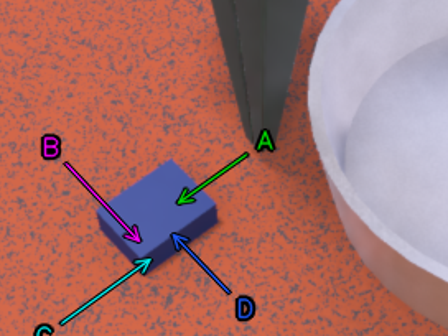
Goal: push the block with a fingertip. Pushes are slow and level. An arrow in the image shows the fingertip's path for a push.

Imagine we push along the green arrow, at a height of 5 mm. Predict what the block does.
It slides along with almost no turn.
